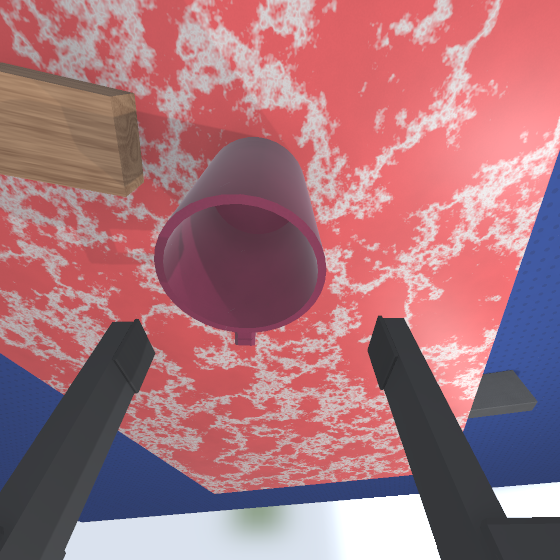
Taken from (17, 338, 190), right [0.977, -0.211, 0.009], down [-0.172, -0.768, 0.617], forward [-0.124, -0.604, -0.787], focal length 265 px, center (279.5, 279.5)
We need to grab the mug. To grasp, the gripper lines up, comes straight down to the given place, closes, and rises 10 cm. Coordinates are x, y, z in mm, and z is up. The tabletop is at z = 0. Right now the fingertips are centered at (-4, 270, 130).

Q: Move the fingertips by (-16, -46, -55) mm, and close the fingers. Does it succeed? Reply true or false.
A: true

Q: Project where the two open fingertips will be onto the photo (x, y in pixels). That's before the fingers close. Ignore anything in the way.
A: (195, 317) and (319, 315)

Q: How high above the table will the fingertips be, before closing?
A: 75 mm

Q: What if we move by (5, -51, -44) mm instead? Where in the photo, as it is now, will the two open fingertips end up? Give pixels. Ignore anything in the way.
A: (229, 331) and (359, 329)

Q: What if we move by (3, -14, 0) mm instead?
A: (175, 359) and (380, 356)

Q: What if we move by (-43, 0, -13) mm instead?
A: (62, 326) and (253, 324)

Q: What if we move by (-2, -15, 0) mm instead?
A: (162, 362) and (365, 359)

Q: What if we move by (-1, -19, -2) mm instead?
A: (172, 362) and (368, 360)

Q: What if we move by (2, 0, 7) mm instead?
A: (146, 352) and (385, 349)

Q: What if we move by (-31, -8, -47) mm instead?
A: (135, 282) and (284, 280)
